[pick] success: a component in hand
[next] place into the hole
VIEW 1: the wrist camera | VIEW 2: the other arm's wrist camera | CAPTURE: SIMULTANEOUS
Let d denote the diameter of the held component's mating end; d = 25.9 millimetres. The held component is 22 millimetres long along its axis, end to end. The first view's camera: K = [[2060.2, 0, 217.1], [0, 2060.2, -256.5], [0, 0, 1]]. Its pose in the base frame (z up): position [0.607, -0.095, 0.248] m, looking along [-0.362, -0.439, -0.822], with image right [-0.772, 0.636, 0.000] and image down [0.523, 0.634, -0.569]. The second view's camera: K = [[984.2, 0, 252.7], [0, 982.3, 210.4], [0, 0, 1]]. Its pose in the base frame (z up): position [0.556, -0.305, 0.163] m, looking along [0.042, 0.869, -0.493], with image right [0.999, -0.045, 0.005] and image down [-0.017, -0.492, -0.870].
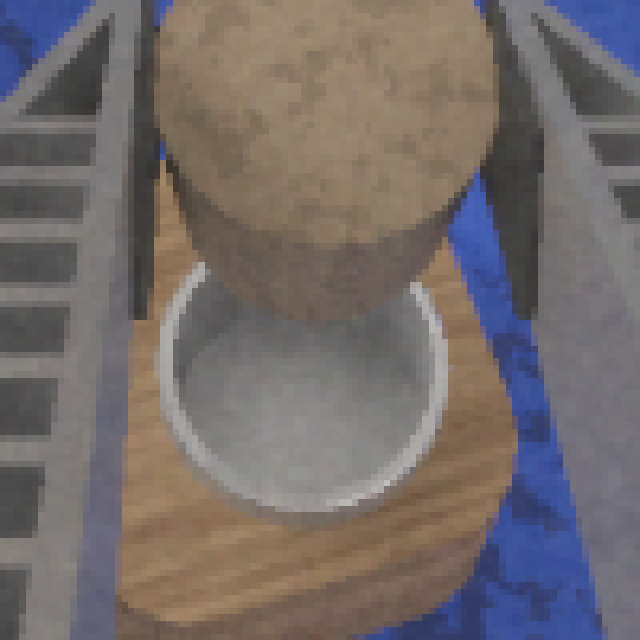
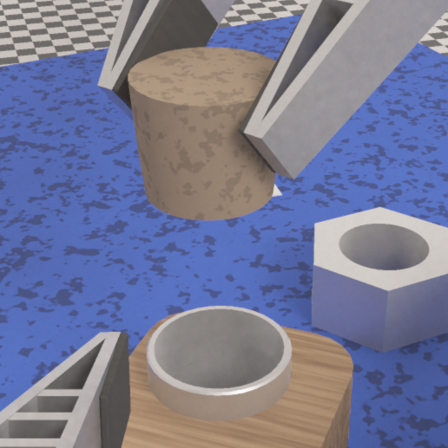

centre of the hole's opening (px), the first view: (303, 358)
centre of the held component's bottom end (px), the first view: (314, 189)
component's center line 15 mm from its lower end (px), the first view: (321, 117)
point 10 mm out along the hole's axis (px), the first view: (307, 325)
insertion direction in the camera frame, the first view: [0.00, 0.57, 0.82]
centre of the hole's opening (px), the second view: (219, 346)
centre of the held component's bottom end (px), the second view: (209, 188)
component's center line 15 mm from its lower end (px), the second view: (208, 113)
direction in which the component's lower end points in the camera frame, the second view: [-0.01, 0.87, 0.49]
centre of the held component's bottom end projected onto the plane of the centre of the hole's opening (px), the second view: (212, 352)
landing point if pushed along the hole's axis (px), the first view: (300, 334)
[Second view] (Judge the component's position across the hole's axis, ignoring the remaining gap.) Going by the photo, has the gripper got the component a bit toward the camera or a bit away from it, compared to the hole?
A bit toward the camera, 2 mm.
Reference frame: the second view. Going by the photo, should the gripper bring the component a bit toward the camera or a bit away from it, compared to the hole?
A bit away from the camera, 2 mm.
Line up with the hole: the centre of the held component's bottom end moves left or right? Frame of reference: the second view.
right
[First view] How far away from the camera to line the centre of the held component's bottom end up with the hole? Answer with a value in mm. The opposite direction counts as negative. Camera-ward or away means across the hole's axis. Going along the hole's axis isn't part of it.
-2
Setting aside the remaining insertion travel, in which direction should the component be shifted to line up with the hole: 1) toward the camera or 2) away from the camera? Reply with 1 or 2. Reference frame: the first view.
1
